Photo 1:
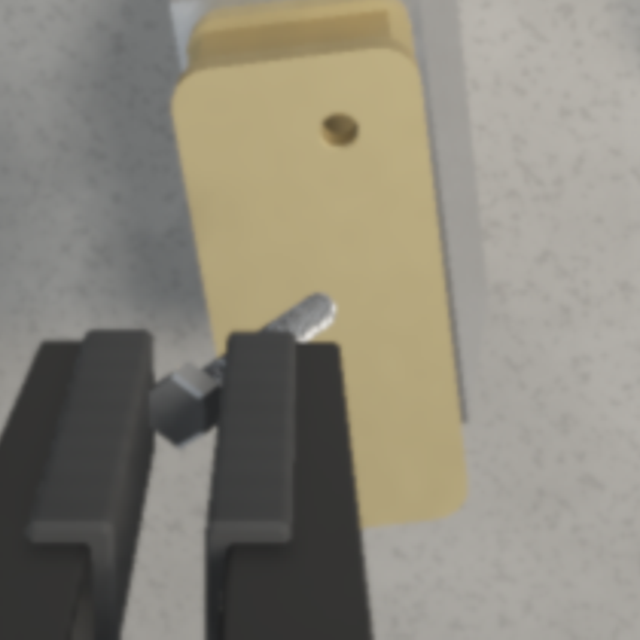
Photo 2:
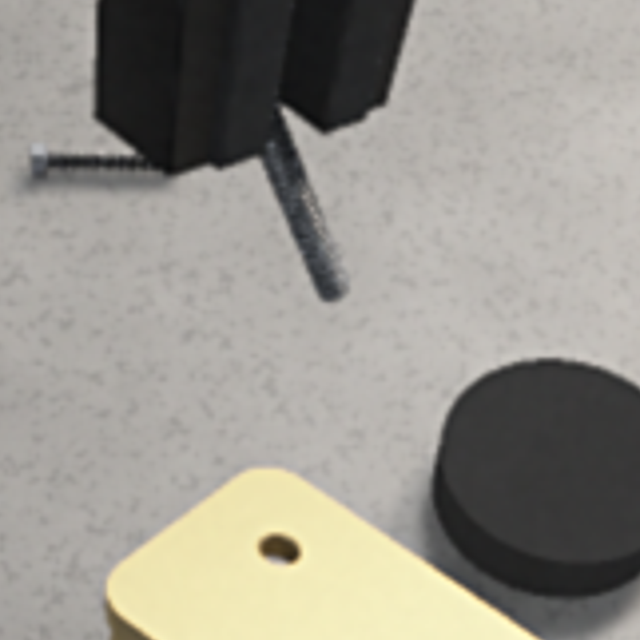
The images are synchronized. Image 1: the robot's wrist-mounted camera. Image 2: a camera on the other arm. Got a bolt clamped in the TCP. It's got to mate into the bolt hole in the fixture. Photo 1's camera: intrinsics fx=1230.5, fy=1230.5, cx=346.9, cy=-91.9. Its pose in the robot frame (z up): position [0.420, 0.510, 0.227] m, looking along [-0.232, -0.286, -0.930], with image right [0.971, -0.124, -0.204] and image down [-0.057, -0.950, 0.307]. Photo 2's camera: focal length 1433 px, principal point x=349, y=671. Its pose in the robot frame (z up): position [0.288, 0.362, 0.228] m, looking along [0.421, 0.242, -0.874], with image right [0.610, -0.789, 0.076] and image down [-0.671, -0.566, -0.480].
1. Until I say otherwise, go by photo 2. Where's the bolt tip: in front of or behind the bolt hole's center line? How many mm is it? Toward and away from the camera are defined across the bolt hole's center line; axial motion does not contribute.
2.3 mm in front
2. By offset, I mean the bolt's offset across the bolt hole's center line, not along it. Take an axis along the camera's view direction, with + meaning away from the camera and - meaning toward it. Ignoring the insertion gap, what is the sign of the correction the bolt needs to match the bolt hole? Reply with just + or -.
+
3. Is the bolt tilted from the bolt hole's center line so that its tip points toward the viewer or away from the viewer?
Away
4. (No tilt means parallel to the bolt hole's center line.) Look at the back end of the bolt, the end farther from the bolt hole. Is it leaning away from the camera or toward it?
Toward it
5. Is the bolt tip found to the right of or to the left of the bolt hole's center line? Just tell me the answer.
Left
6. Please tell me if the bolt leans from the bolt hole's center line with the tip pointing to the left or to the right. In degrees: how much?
27 deg right
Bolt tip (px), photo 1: x=321, y=308
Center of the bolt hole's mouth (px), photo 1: x=338, y=131
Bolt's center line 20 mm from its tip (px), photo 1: x=235, y=368
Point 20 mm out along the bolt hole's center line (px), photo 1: x=340, y=200
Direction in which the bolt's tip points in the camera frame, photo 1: [0.41, -0.01, 0.91]
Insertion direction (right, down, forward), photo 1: [-0.02, -0.29, 0.96]
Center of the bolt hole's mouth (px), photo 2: x=279, y=549
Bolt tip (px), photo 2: x=334, y=290
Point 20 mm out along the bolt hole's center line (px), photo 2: x=307, y=438
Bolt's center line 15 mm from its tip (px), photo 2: x=291, y=184
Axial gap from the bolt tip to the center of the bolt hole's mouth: 43.7 mm
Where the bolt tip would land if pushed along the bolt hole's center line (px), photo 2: x=268, y=558
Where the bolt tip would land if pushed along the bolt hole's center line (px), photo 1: x=321, y=133
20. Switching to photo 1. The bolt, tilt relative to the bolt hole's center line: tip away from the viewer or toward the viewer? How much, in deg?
17 deg away
